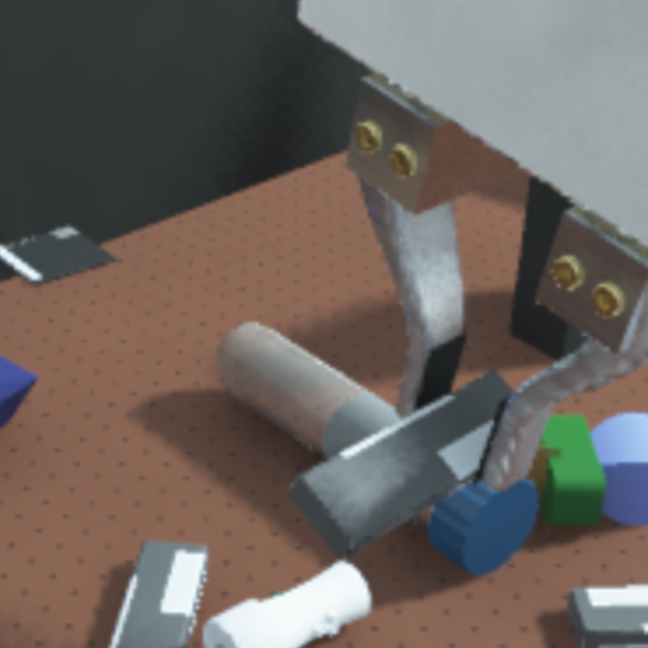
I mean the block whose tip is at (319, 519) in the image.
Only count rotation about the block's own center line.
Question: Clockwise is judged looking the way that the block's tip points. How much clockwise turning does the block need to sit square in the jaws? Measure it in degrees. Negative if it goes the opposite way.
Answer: 18

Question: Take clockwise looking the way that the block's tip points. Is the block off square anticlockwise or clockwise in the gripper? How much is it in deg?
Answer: 18 degrees anticlockwise
